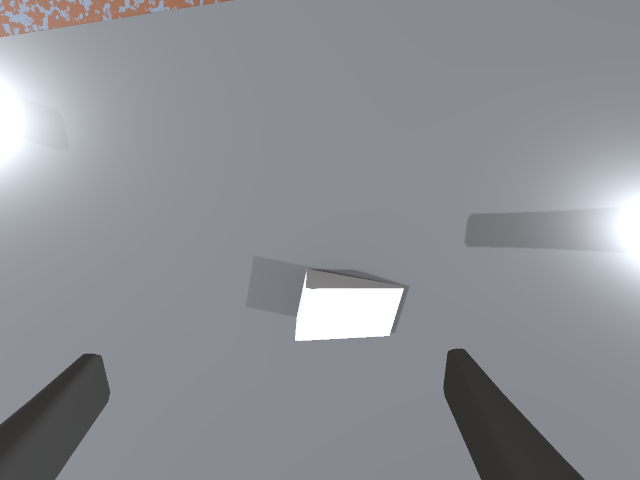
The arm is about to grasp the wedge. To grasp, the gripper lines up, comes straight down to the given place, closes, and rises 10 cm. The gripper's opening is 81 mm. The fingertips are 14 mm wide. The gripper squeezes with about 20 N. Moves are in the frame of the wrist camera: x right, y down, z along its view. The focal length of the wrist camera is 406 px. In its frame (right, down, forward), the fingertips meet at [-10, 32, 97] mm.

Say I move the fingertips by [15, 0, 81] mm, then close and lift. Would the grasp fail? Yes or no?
Yes

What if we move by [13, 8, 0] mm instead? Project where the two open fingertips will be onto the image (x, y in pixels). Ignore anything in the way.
[160, 409] and [499, 404]

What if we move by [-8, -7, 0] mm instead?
[71, 344] and [410, 340]

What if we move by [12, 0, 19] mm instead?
[183, 353] and [467, 349]

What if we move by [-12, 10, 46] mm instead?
[141, 359] and [372, 356]
